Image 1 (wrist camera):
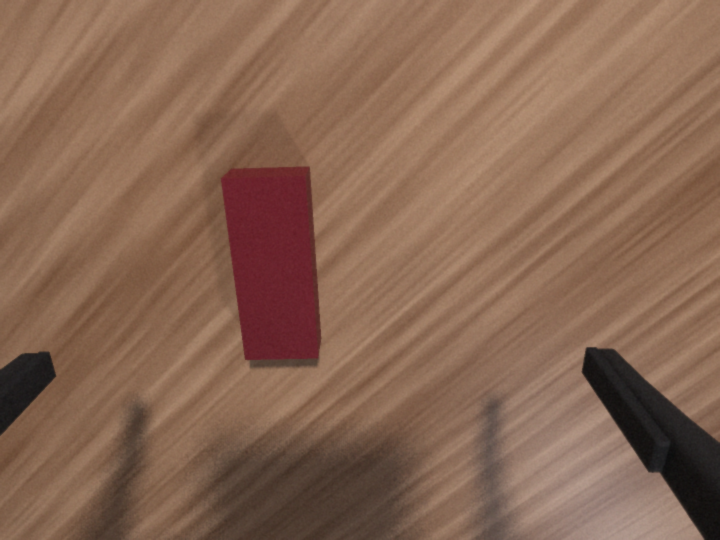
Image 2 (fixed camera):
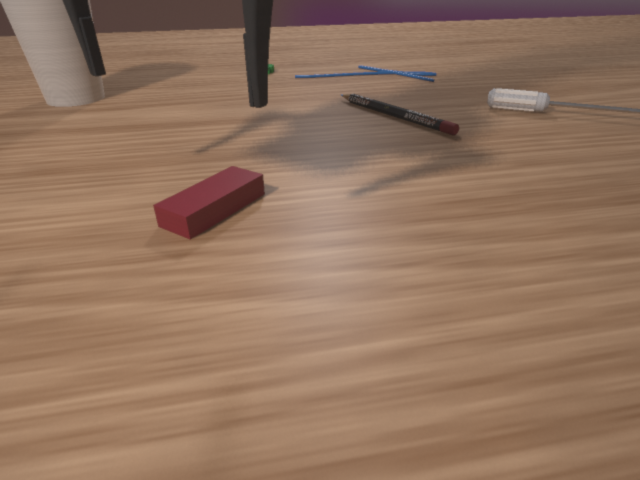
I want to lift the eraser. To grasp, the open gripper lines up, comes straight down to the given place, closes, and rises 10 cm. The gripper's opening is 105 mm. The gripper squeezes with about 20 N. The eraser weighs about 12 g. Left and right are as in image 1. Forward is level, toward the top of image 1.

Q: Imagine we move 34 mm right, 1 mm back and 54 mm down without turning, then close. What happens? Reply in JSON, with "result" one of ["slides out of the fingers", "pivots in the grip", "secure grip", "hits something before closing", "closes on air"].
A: {"result": "hits something before closing"}

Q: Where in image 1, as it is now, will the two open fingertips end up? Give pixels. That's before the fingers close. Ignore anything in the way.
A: (269, 263) and (627, 260)
